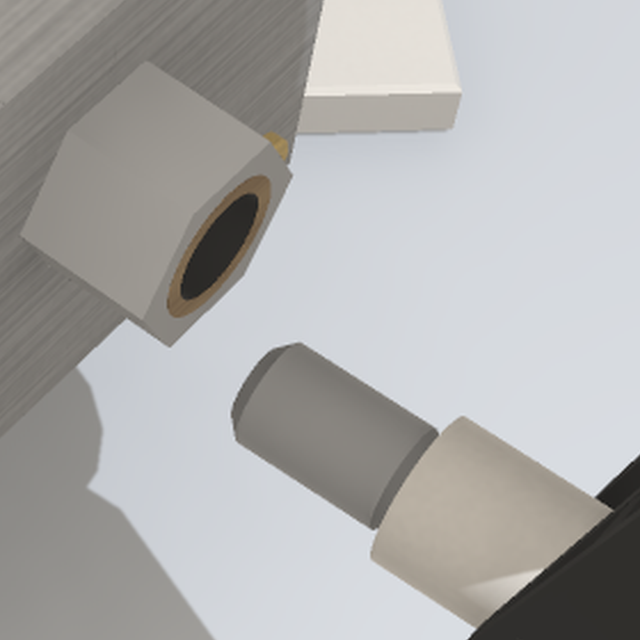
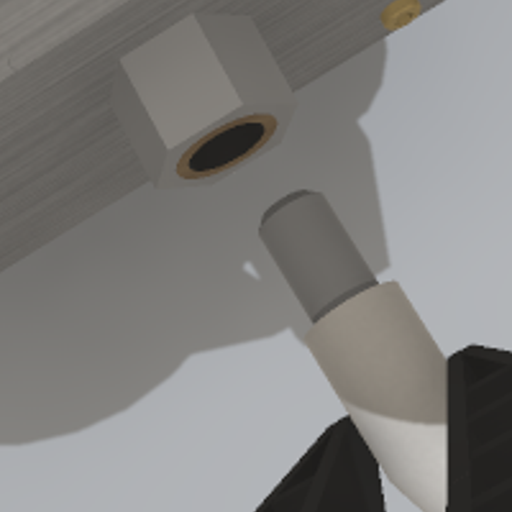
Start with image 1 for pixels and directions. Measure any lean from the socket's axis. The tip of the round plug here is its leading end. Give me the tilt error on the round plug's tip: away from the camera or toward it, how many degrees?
Toward the camera, 2.3°
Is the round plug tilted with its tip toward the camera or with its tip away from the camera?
It's tilted 2.3° with its tip toward the camera.
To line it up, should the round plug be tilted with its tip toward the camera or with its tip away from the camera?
Tilt it 2.3° with its tip away from the camera.
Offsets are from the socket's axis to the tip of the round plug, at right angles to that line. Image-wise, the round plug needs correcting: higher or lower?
Higher
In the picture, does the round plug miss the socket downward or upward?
It misses downward in the picture.
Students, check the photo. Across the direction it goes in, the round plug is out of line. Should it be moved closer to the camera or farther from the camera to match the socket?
Closer
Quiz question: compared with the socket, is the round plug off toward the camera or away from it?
Away from it
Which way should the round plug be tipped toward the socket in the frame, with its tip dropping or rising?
rising
